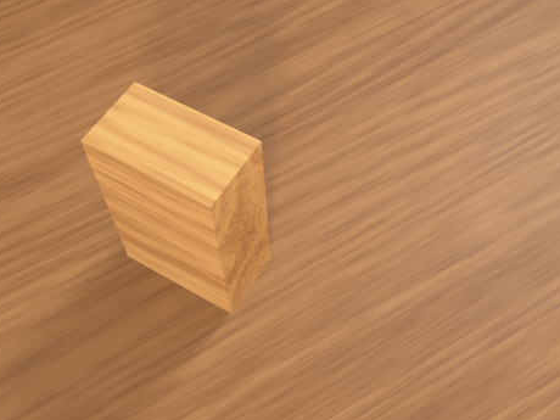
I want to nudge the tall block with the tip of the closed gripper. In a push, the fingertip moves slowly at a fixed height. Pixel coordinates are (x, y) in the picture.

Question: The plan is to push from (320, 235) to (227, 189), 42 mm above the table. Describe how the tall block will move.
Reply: It slides, and turns counterclockwise by about 20° (seen from above).
